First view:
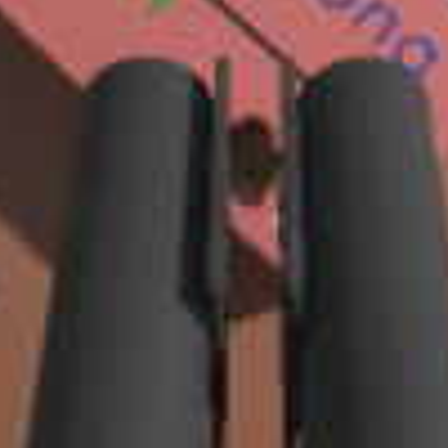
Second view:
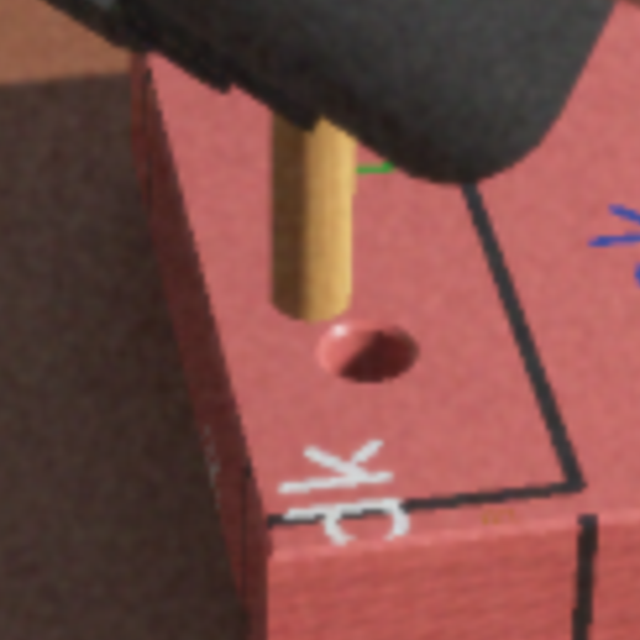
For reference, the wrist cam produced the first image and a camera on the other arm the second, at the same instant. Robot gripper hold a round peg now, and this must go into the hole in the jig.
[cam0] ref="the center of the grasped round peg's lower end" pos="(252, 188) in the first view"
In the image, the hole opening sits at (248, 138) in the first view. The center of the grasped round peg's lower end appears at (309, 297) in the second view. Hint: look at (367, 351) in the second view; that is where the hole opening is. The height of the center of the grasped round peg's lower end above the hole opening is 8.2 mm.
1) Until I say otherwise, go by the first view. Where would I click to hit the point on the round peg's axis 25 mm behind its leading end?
(255, 165)
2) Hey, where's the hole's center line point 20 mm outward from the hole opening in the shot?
(247, 116)
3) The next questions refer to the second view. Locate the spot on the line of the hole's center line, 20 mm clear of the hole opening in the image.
(373, 71)
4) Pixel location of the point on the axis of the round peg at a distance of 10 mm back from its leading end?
(312, 154)
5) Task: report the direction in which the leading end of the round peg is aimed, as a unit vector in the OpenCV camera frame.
[0.00, 0.75, 0.66]
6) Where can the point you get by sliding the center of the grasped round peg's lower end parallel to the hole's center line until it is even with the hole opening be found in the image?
(309, 407)
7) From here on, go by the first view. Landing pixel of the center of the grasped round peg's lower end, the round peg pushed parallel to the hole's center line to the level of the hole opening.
(252, 194)
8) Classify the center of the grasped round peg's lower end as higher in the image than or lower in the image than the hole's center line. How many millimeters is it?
Lower, 6.4 mm
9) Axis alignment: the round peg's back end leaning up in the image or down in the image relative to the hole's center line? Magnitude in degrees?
0°
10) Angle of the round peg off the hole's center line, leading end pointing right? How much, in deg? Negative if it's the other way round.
-1
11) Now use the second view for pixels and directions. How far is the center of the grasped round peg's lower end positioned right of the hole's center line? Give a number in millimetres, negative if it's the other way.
-3.4
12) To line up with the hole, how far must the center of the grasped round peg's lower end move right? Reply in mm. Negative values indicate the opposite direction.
3.4
